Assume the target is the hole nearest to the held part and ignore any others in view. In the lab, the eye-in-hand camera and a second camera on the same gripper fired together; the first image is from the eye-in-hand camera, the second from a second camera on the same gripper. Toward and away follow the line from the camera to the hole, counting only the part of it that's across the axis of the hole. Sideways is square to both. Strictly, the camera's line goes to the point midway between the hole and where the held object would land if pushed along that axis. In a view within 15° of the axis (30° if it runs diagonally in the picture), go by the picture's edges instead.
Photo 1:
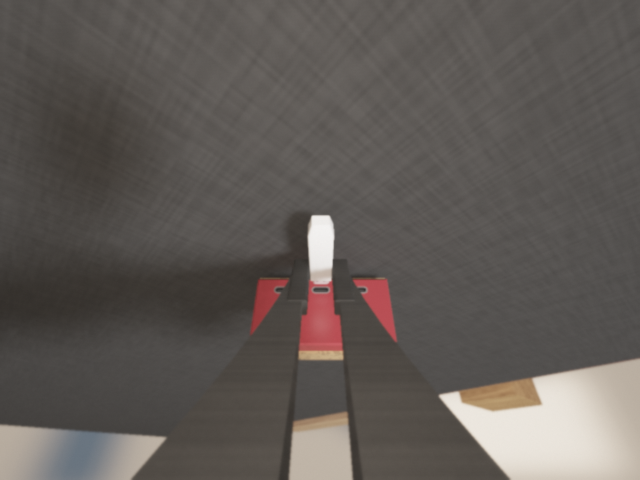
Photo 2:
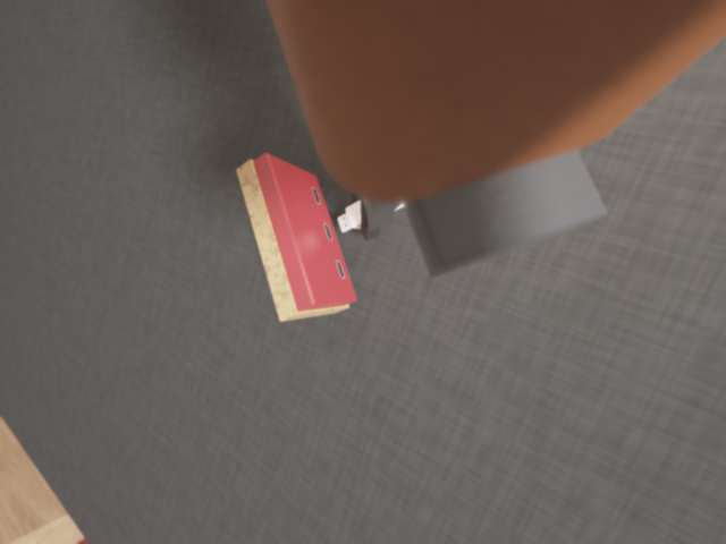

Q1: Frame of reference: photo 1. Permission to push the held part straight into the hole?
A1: Yes. It's lined up and straight, so guide it straight in.
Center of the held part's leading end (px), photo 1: (320, 282)
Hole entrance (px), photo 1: (320, 289)
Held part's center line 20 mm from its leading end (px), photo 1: (320, 260)
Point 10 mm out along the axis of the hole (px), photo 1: (320, 280)
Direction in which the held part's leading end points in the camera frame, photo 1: [0.00, 0.61, 0.80]
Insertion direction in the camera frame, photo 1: [0.00, 0.61, 0.79]
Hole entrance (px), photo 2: (328, 231)
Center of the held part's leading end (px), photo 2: (340, 225)
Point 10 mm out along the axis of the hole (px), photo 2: (343, 223)
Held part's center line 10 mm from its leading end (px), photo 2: (356, 216)
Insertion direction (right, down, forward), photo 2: [-0.83, 0.36, 0.43]
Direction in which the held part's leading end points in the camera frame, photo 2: [-0.82, 0.36, 0.44]
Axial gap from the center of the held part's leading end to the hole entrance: 8.2 mm
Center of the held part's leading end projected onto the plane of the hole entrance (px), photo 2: (328, 231)
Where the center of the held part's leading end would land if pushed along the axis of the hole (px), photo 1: (320, 289)
